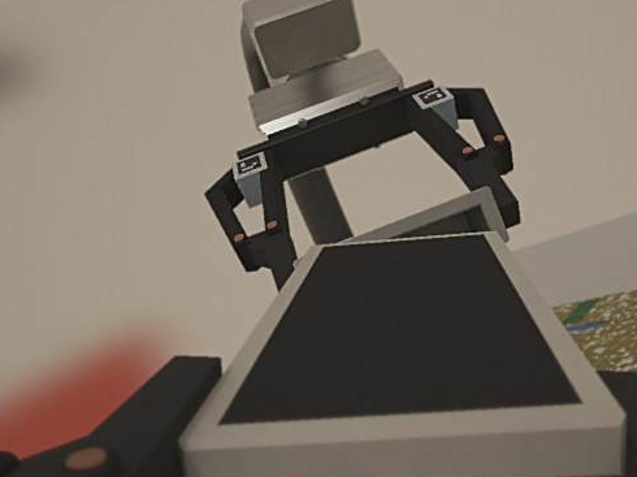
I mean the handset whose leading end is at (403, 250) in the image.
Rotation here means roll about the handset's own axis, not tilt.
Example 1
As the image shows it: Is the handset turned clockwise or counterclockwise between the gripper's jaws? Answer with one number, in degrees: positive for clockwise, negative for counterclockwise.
-6
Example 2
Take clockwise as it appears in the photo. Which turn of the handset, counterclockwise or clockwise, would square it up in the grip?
Clockwise
